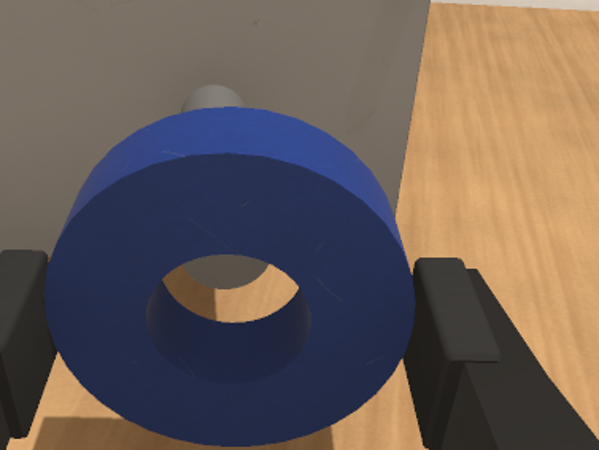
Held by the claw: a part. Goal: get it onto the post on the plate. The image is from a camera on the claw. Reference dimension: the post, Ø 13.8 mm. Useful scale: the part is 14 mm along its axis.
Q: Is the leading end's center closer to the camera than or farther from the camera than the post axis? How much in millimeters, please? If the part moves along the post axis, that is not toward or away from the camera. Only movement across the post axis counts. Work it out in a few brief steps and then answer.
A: Leading end at (231, 264), post at (226, 251)
Gap along the axis ≈ 2.4 mm
Pushed straight on, it lands at (230, 256)
Its miss has a component of 4.7 px farther from the camera
Scale that way ≈ 5.67 px/mm
Offset = 4.7 / 5.67 = 0.8 mm
So: 0.8 mm farther
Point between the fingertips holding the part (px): (229, 299)
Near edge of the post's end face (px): (222, 211)
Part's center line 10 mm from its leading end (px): (229, 306)
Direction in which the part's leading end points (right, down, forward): [0.04, -0.61, 0.79]
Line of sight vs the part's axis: 34°
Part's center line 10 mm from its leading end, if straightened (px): (236, 306)
